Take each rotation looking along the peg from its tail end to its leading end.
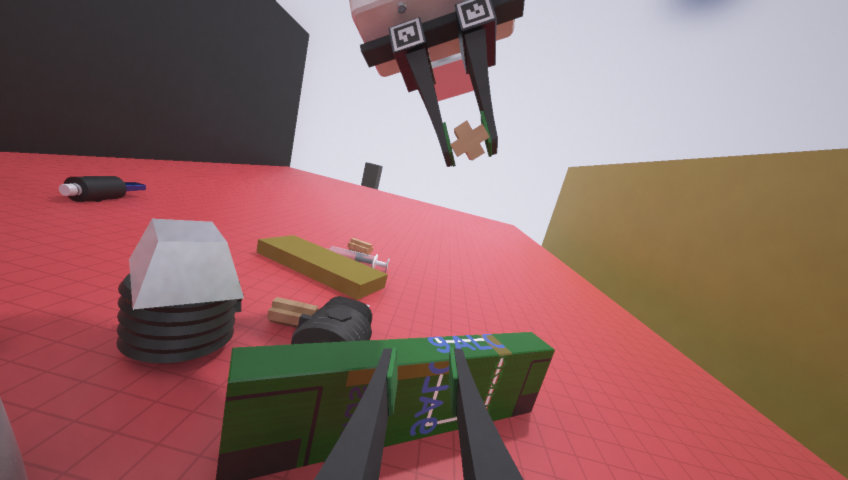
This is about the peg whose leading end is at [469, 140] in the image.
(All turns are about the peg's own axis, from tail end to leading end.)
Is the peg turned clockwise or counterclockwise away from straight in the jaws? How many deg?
17° clockwise
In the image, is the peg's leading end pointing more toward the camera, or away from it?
toward
